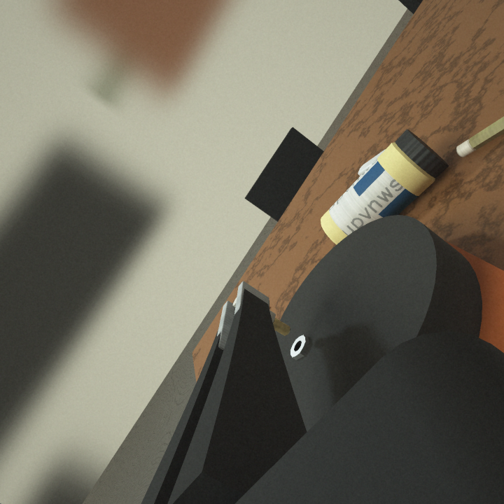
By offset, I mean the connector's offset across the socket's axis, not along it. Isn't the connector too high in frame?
Yes

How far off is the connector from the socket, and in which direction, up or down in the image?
3.4 mm up
